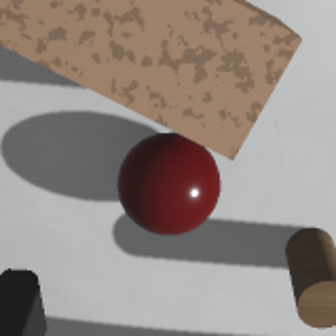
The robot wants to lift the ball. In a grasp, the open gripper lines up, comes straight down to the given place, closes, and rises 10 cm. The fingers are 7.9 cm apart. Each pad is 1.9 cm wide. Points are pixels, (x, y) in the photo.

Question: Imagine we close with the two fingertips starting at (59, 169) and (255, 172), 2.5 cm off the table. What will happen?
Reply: It's held firmly, and lifts cleanly.
